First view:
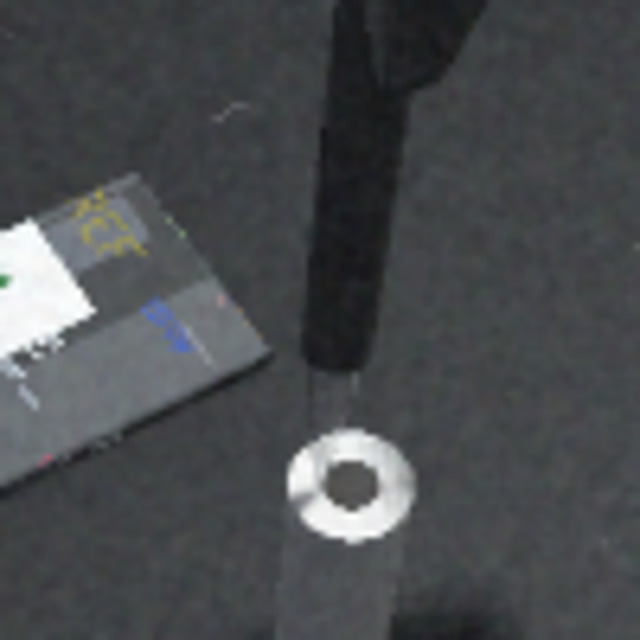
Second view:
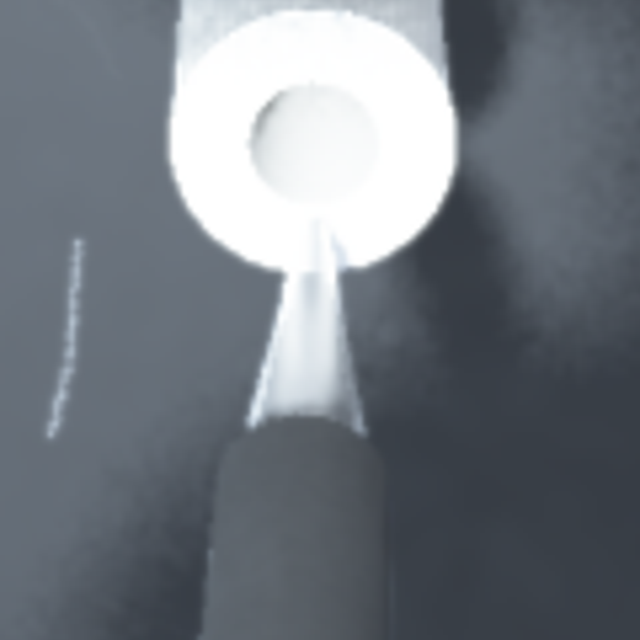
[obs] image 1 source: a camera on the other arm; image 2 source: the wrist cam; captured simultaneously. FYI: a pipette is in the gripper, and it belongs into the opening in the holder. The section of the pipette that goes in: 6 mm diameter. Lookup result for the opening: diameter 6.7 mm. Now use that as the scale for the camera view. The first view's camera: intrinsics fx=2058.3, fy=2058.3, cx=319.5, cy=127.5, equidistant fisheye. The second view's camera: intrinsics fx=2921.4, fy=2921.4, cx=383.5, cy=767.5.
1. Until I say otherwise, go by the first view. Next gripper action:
Swing the pipette's rear end 2° nearer to the camera, pivoting on its leading end. Move the pipette 3.5 mm to the right and 1.4 mm further from the camera. Then guide it straight in.
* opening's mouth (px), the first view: [351, 484]
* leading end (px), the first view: [318, 485]
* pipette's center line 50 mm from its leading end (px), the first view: [356, 191]
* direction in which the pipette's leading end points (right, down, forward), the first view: [-0.07, 0.67, 0.74]
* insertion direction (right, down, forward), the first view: [-0.05, 0.65, 0.76]
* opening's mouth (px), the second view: [313, 144]
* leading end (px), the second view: [314, 227]
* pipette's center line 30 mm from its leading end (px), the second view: [301, 535]
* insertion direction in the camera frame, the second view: [-0.03, -0.60, 0.80]
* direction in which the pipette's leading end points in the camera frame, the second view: [0.00, -0.58, 0.81]
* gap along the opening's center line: 1.4 mm
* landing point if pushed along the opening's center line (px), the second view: [314, 214]
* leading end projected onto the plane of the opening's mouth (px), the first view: [318, 492]
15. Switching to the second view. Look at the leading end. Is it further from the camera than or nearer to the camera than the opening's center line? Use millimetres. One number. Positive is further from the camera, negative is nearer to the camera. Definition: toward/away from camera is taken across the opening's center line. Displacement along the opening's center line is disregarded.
3.8
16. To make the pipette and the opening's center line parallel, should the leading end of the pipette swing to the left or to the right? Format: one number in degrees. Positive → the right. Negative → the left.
-2
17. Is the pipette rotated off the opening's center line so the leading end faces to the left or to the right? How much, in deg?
right, 2°
